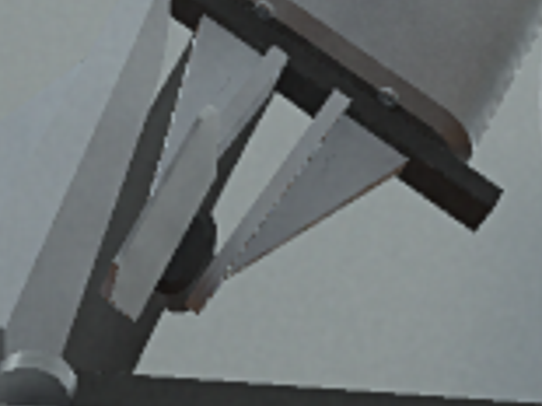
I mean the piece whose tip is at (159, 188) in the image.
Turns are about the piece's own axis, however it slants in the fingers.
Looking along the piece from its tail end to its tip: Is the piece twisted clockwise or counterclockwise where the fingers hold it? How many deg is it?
Clockwise, 7°

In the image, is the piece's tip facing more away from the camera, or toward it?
Toward
